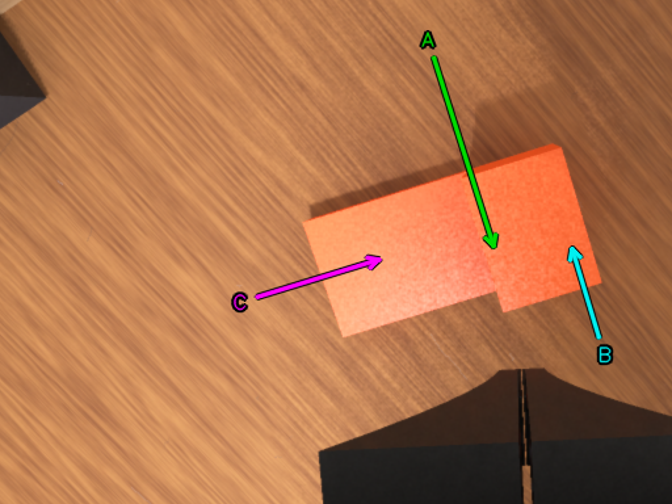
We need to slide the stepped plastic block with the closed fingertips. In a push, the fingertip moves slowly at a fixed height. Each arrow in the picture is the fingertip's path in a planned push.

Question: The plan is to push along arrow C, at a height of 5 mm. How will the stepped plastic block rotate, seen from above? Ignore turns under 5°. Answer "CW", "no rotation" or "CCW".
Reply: no rotation

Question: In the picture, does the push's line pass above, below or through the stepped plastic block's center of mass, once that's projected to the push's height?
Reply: Through it

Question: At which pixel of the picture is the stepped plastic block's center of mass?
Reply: [488, 232]

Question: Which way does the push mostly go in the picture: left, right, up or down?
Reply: right
